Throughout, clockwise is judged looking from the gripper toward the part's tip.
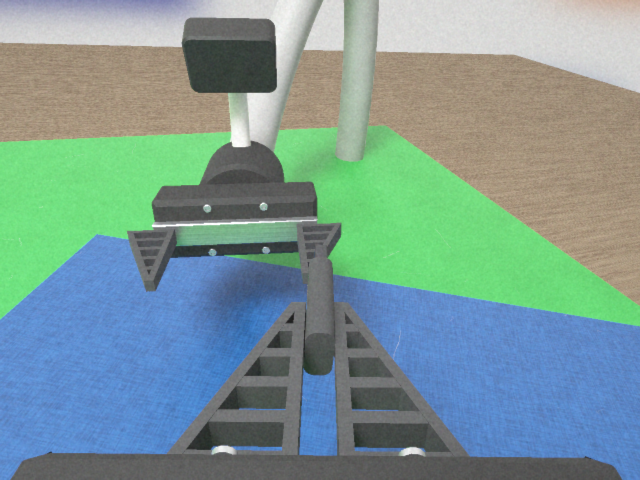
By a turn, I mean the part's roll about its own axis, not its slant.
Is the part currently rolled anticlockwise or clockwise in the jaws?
clockwise
